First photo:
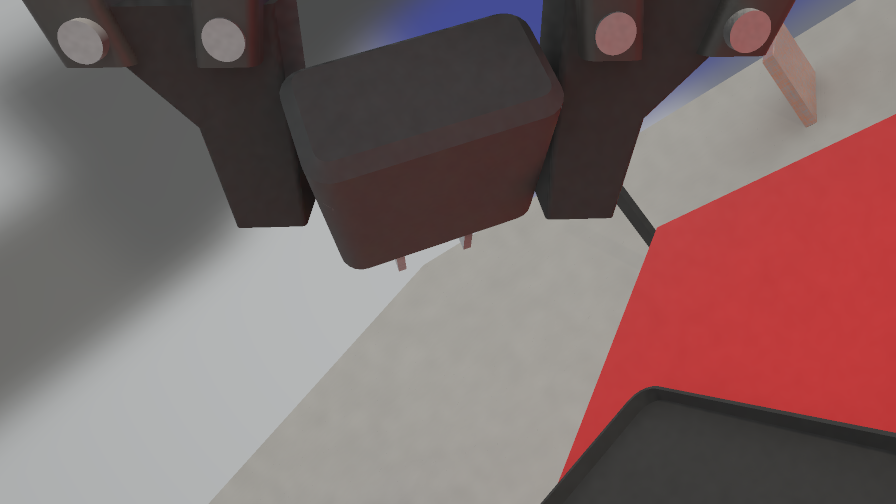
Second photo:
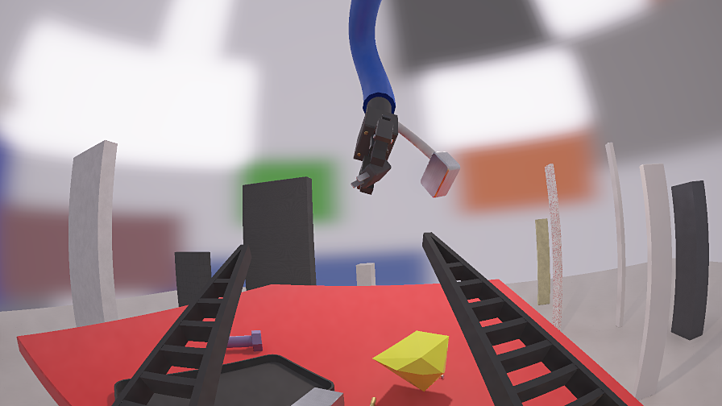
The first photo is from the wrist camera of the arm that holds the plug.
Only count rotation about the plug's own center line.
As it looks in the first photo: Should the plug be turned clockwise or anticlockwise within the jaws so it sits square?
clockwise
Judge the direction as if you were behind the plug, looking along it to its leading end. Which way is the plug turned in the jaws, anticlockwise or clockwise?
anticlockwise
